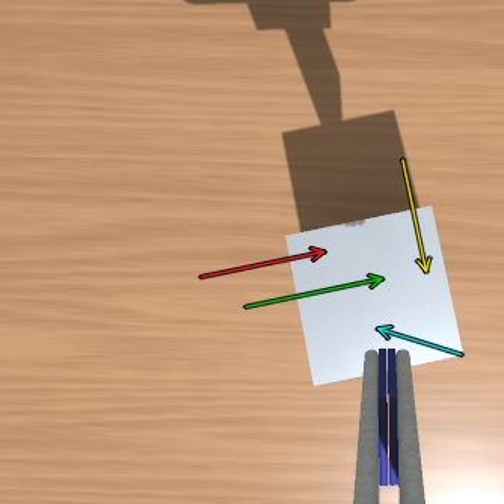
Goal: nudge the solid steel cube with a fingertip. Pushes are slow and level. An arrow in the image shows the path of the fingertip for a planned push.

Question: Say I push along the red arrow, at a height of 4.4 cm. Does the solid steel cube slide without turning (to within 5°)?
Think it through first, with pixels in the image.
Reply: The push goes from (200, 277) to (323, 251).
In the image, it goes mostly right.
The center of mass is at (375, 285). Projected to the push's height, it's at (374, 291).
The push's line passes above the center of mass.
Pushing right, above the center of mass, turns it clockwise.
Answer: No
